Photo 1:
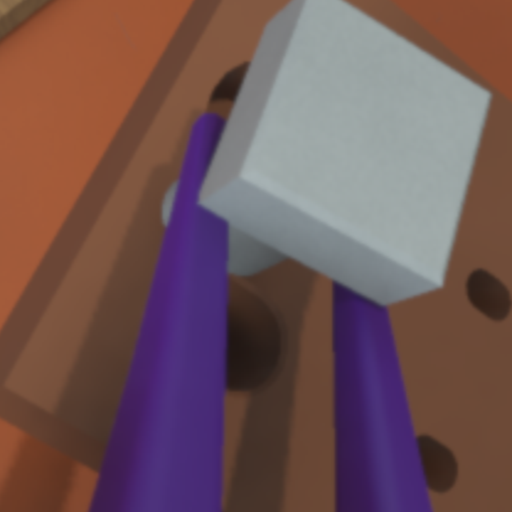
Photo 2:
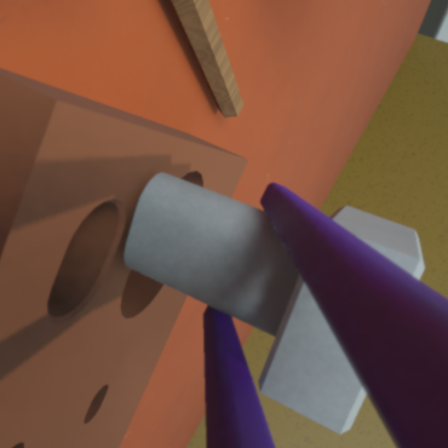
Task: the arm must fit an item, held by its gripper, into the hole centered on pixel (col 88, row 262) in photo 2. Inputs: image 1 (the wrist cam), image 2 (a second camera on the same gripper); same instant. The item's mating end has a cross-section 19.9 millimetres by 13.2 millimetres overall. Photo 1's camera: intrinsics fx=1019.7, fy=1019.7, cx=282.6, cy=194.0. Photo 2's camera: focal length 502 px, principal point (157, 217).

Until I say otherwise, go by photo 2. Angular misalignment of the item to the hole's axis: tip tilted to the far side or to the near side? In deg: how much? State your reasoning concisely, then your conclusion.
If it were straight, the item would be seen about 68° from end-on
It's seen about 68° from end-on
Its rear end leans 68 - 68 = 0°
Final answer: 0°
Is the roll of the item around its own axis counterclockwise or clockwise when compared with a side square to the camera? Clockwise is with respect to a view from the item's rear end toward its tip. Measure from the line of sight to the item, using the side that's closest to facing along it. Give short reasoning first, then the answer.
Across its tip, its midline runs from (134, 266) to (161, 173)
Square to the camera, that would run from (127, 267) to (167, 174)
So it's rolled about 17° counterclockwise
Final answer: counterclockwise
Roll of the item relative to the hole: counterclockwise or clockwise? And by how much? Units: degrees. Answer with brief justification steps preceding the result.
Across its tip, its midline runs from (134, 266) to (161, 173)
Matched to the hole, that would run from (132, 267) to (163, 173)
So it's rolled about 5° counterclockwise
Final answer: 5° counterclockwise
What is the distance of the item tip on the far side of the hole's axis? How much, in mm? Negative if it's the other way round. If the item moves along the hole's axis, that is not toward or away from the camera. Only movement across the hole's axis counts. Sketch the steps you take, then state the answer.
Photo 2: tip at (147, 220), hole at (88, 262)
Photo 1: tip at (221, 224), hole at (222, 327)
Let g be the gap along the axis, d the offset away from photo 2's camera, and s the offset downward in photo 2
s ≈ -11.9 mm
In photo 2 it looks 5.7 mm out along the axis: 0.91 g + 0.42 d + 0.03 s = 5.7
In photo 1 it looks 3.6 mm out along the axis: 0.49 g + 0.76 d + 0.43 s = 3.6
Solving: g = 1.9 mm, d = 10.2 mm
Final answer: 10.2
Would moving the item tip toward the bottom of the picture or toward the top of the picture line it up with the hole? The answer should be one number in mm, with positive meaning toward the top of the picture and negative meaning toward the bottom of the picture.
-11.9
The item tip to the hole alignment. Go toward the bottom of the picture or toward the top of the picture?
down
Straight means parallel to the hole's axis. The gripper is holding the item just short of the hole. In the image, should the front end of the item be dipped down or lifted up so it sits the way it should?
up
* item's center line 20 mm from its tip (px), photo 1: (280, 188)
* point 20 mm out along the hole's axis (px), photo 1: (291, 310)
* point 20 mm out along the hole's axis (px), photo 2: (185, 319)
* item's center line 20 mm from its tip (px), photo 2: (242, 261)
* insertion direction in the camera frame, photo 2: [-0.83, -0.43, 0.35]
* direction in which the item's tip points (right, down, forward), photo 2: [-0.86, -0.36, 0.37]
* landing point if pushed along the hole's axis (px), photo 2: (140, 216)
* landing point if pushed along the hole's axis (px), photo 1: (215, 226)
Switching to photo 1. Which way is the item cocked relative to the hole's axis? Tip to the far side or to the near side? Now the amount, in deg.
3° to the far side
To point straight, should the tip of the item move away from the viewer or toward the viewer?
toward
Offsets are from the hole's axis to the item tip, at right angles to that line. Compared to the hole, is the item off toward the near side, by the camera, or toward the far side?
Toward the far side, 4.6 mm.
